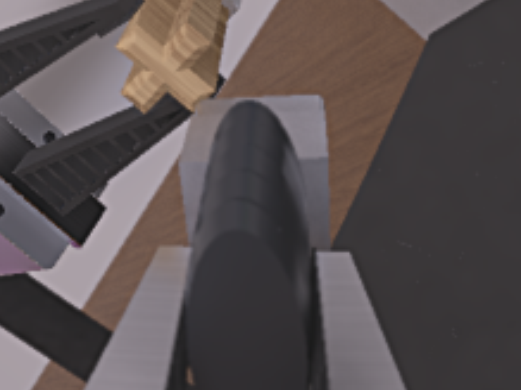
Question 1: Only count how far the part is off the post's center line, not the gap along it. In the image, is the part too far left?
No

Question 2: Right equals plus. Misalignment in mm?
23.1 mm

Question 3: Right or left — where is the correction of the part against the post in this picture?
Left

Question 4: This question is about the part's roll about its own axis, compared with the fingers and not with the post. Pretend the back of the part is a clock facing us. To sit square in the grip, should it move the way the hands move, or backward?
It should move the way the hands move, 5°.

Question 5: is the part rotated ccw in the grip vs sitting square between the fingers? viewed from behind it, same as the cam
yes

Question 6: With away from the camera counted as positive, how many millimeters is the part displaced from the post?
13.9 mm

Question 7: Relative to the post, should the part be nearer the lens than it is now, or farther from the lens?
Nearer
